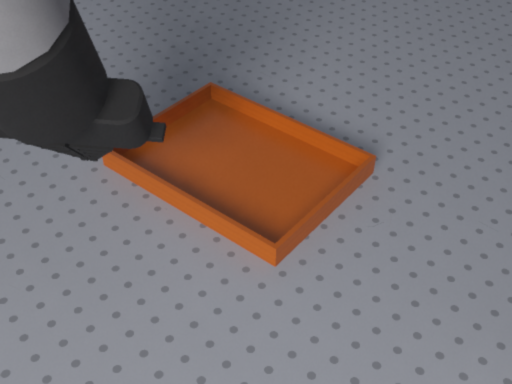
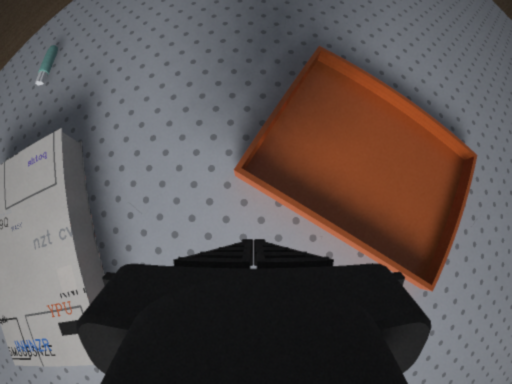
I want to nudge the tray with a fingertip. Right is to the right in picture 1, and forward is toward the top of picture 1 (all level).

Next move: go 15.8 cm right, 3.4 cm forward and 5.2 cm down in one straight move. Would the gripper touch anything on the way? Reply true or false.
true
